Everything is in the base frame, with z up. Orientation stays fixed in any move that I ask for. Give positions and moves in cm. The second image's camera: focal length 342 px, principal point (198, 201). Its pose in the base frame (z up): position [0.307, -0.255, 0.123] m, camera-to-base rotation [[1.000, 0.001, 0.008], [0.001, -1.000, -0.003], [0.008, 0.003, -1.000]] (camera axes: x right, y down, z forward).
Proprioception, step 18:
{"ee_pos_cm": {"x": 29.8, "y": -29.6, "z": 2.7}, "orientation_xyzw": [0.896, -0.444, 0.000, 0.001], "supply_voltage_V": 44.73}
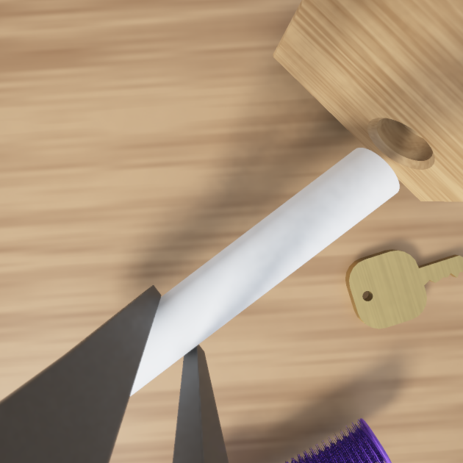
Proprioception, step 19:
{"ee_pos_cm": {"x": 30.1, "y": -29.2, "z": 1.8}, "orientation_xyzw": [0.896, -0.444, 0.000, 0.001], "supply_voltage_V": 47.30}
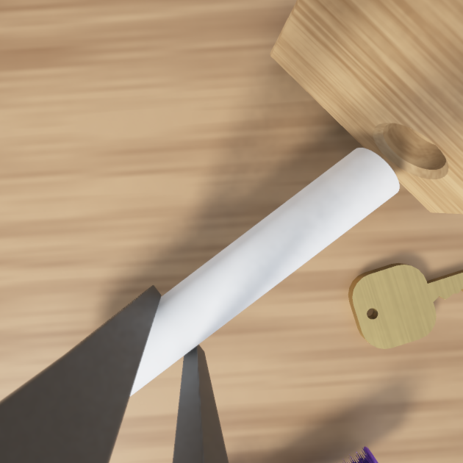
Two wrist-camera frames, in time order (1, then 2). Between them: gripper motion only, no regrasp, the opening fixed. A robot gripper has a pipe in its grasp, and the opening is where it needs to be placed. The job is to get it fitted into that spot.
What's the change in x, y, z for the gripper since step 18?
{"x": 0.3, "y": 0.4, "z": -0.9}
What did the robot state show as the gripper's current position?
{"x": 30.1, "y": -29.2, "z": 1.8}
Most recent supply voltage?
47.30 V
